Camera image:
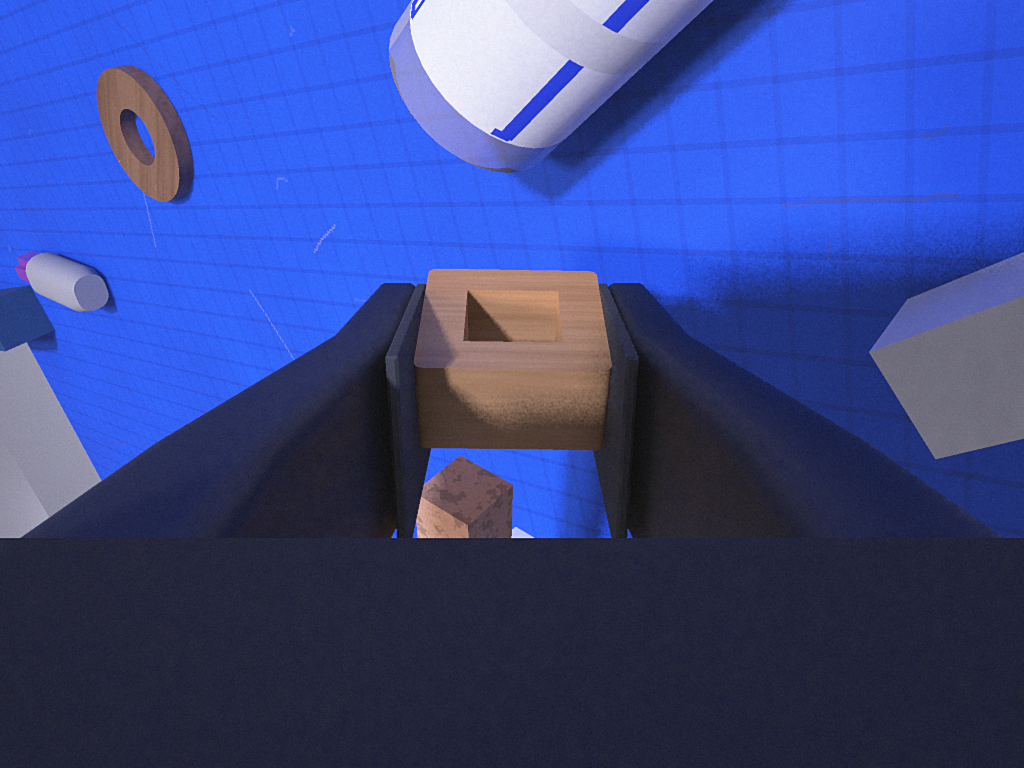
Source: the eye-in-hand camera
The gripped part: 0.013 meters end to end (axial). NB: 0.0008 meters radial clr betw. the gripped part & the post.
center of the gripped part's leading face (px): (511, 393)
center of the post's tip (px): (463, 488)
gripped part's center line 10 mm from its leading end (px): (512, 332)
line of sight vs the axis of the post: 45.0°
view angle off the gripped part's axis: 51.8°
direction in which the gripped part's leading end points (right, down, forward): [-0.02, 0.79, 0.61]
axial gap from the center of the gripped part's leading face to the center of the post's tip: 17.5 mm
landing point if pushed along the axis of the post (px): (509, 486)
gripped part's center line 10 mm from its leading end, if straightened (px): (512, 332)
